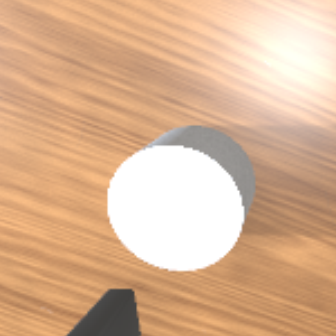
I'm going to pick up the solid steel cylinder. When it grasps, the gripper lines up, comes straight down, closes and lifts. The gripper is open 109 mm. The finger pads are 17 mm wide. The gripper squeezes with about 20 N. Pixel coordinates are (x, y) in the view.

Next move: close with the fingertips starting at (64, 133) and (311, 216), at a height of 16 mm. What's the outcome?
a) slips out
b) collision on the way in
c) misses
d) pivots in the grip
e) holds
e
